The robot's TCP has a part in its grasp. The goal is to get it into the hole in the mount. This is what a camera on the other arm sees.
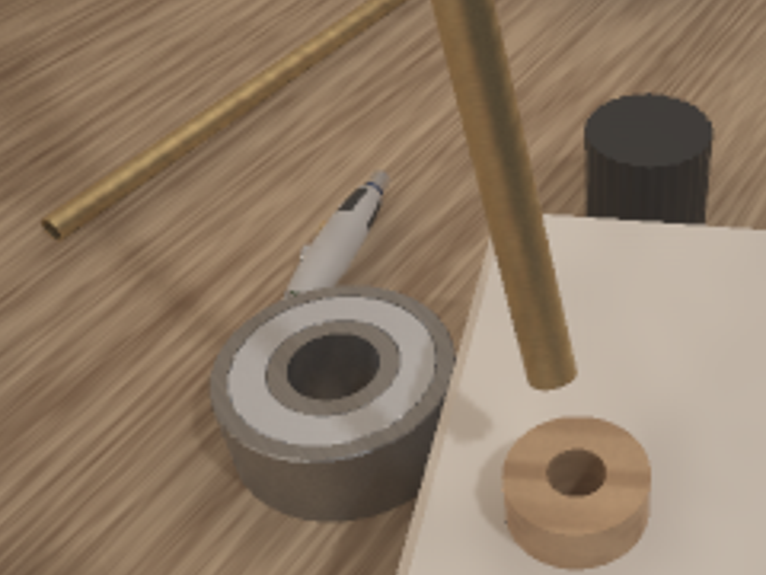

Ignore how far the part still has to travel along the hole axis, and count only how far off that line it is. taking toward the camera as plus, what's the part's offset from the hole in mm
-3 mm

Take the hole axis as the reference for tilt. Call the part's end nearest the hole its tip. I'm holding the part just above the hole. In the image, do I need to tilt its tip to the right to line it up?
No

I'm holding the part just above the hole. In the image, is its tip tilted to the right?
Yes

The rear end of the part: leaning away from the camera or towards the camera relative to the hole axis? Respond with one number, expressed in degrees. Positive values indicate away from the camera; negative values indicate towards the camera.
+16

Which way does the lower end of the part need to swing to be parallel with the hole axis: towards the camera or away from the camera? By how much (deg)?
away, 16 degrees
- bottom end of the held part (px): (552, 376)
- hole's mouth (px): (576, 472)
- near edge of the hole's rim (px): (577, 497)
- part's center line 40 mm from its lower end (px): (464, 7)
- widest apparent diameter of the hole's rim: 60 px
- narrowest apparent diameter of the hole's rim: 48 px
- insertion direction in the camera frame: [-0.01, 0.68, 0.73]
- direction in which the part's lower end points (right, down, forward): [0.17, 0.84, 0.52]

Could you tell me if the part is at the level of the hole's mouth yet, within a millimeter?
no
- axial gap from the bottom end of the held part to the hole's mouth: 13 mm
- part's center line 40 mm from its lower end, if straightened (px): (536, 48)
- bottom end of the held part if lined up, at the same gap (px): (574, 397)
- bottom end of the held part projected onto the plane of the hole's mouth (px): (556, 452)
